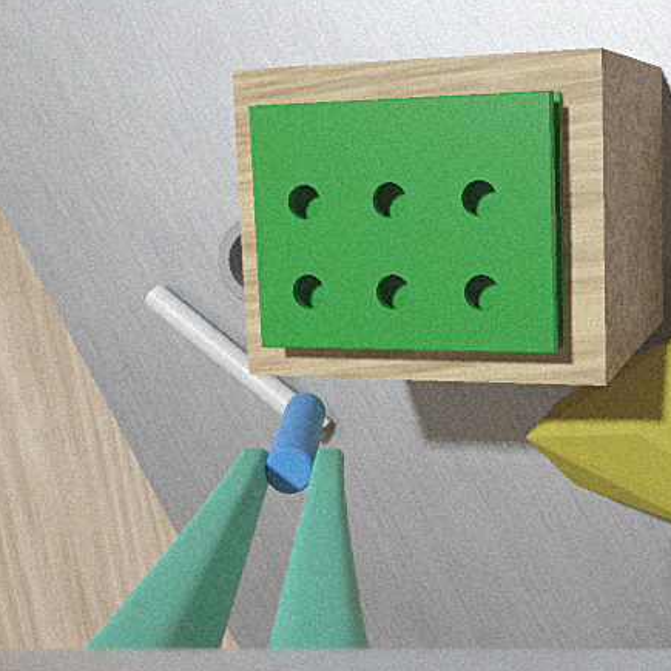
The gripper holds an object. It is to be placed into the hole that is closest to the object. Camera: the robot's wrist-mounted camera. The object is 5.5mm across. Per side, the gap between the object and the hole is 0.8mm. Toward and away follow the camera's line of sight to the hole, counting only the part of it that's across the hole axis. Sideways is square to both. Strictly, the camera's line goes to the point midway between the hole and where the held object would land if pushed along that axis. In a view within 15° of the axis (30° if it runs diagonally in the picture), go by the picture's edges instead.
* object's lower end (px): (305, 411)
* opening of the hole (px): (481, 292)
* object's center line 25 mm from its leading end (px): (291, 463)
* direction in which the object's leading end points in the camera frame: [0.00, -0.17, 0.98]
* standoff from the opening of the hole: 83.7 mm
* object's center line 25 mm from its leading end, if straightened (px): (220, 458)
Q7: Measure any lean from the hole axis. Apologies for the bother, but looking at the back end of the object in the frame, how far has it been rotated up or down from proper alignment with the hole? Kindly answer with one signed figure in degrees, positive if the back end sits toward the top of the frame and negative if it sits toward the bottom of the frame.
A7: -10°
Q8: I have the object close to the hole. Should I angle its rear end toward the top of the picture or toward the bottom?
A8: Top
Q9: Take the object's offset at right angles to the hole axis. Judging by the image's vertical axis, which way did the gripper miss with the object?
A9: Down
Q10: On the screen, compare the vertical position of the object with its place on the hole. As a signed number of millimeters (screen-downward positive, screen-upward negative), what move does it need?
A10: -4.1 mm
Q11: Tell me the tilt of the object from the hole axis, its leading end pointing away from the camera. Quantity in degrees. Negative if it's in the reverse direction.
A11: 17
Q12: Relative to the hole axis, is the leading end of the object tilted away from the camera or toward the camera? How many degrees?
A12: away, 17°
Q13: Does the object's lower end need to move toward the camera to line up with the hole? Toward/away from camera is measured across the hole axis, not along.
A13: yes
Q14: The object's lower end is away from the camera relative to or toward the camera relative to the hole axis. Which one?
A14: away
